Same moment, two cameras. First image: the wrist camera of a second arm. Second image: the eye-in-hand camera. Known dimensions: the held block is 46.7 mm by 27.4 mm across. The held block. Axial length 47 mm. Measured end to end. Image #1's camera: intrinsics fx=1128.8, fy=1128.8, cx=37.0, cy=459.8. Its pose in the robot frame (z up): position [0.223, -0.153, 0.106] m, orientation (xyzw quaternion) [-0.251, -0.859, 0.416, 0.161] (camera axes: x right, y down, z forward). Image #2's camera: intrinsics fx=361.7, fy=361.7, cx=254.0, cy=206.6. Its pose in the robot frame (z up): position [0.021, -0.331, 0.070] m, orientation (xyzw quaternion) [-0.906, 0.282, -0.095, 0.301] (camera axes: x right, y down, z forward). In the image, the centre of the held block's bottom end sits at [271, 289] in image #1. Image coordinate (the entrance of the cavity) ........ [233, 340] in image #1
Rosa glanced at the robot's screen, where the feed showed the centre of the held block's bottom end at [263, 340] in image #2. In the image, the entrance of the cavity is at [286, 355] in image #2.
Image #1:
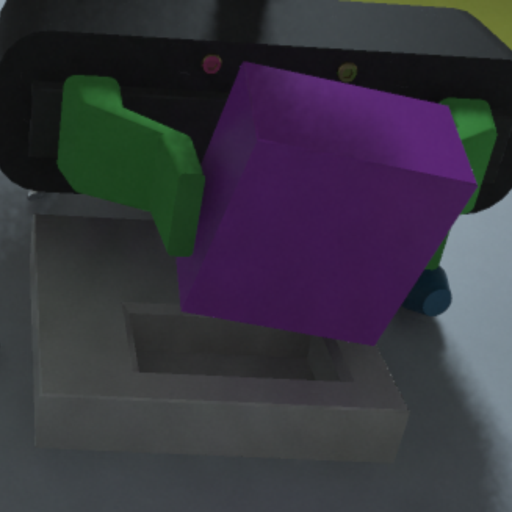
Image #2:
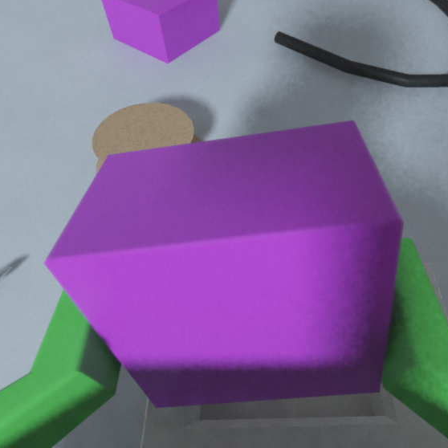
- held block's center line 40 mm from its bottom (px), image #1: [344, 149]
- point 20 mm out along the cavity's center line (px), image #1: [248, 266]
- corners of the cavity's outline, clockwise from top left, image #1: [130, 306], [317, 315], [344, 377], [140, 367]
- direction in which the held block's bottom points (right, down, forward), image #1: [-0.22, 0.61, 0.76]
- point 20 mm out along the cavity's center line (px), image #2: [293, 332]
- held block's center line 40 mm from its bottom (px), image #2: [230, 213]
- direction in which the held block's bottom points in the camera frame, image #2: [0.15, 0.76, 0.63]
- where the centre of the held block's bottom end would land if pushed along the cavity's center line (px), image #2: [262, 356]
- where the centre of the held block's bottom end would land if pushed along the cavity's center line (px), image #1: [260, 341]
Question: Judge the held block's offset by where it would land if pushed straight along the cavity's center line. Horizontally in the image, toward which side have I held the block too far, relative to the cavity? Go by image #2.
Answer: The left.
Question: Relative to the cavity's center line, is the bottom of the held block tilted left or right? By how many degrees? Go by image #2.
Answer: right, 9 deg
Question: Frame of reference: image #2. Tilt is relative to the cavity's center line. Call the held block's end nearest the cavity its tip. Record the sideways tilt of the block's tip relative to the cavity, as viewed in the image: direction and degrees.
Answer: Right, 9°
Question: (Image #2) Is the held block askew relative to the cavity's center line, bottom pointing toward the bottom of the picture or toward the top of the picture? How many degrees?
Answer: down, 14 deg
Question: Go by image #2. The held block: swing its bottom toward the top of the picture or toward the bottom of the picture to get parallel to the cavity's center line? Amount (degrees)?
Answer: up, 14 deg
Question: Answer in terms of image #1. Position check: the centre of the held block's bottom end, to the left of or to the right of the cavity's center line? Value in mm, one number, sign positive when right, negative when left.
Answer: 6.3
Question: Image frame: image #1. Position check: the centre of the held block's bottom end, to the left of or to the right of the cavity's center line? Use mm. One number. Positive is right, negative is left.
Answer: 6.3
